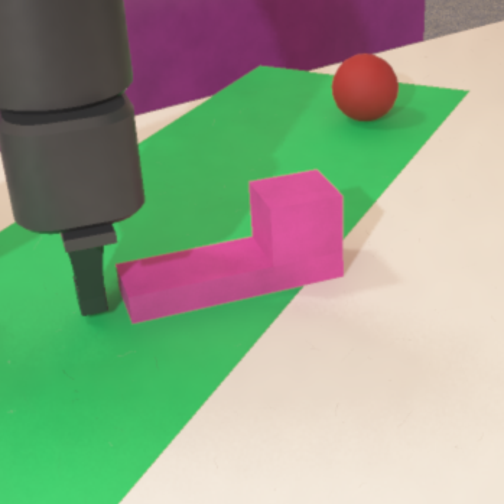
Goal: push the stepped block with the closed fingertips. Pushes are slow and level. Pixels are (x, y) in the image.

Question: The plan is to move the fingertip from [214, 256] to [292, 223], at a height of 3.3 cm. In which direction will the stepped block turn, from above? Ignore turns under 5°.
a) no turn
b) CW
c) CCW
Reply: c
